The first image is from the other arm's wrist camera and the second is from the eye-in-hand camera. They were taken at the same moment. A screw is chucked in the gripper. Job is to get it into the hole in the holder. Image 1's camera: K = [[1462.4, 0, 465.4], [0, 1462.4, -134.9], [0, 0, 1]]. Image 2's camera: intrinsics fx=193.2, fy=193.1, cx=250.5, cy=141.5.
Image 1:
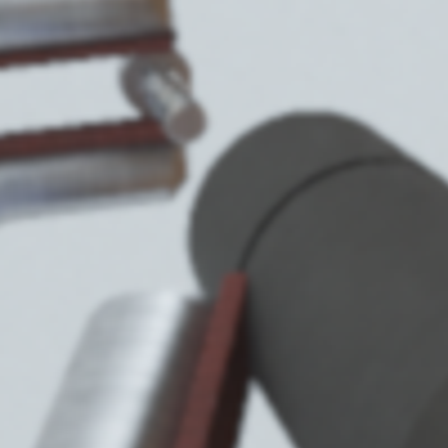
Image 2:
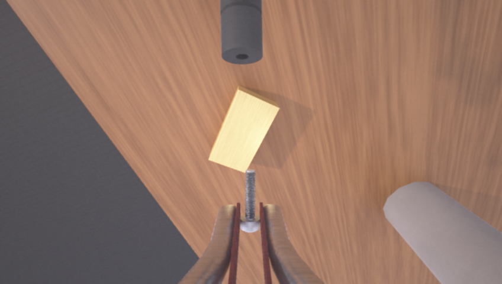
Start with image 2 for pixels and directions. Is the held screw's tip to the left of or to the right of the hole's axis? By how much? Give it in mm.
2.1 mm right
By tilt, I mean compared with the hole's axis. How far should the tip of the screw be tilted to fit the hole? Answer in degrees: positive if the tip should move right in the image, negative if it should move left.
-2°
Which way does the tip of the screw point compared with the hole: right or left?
Right
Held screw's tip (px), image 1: (188, 123)
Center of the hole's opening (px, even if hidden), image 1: (305, 226)
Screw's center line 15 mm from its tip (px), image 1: (162, 88)
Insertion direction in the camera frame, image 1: [0.36, 0.04, -0.93]
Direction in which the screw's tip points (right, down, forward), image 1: [0.35, 0.07, -0.93]
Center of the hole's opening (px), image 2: (242, 56)
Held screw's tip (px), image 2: (250, 170)
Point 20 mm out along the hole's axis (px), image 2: (243, 110)
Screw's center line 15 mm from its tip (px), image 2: (250, 209)
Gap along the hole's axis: 42.9 mm
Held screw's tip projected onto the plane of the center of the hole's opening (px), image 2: (248, 56)
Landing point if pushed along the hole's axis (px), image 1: (306, 259)
